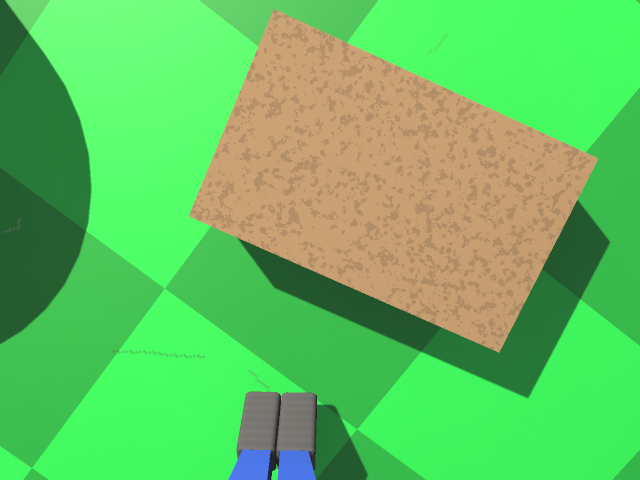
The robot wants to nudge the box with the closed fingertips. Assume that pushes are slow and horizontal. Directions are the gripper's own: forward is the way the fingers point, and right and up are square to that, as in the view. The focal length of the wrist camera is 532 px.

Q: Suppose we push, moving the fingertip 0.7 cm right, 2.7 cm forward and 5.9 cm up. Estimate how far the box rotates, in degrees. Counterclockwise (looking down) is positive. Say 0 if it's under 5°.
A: -37
